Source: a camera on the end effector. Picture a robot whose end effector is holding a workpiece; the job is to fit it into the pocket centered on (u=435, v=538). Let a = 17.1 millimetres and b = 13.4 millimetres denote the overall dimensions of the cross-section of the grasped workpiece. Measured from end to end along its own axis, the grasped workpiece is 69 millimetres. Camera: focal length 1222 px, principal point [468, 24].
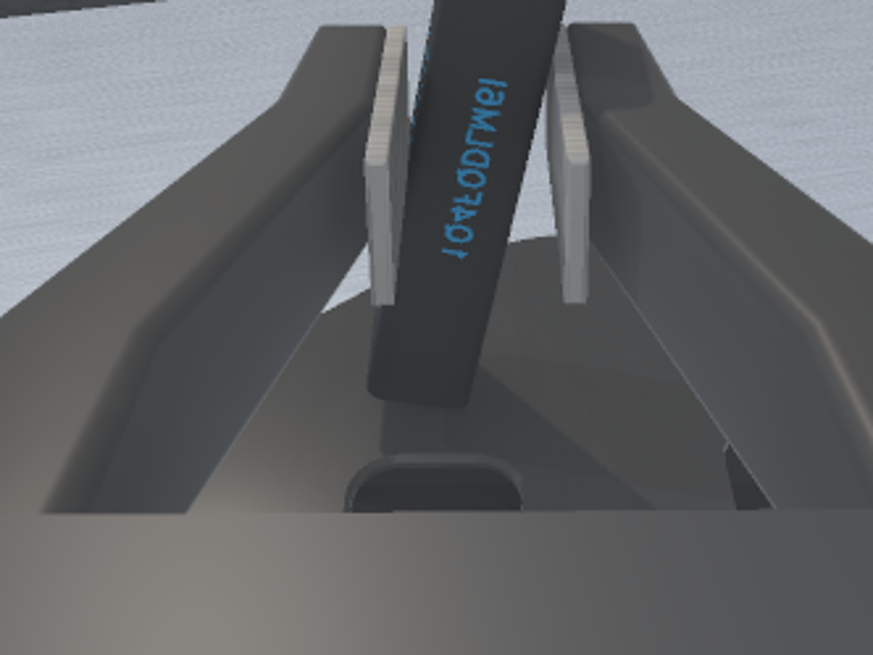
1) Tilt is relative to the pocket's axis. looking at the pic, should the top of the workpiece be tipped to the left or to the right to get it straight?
left
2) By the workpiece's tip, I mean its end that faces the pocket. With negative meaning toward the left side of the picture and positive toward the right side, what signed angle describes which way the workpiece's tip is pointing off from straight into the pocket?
-11°
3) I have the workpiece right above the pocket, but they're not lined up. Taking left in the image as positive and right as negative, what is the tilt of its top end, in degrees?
-11°
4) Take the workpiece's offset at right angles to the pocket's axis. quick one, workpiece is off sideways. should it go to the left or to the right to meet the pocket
to the right
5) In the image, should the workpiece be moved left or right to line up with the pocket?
Right
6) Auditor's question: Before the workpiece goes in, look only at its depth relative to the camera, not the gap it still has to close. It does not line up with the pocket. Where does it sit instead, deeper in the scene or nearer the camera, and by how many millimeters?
Deeper in the scene, 24.7 mm
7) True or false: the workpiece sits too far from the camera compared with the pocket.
True
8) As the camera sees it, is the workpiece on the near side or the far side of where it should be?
the far side
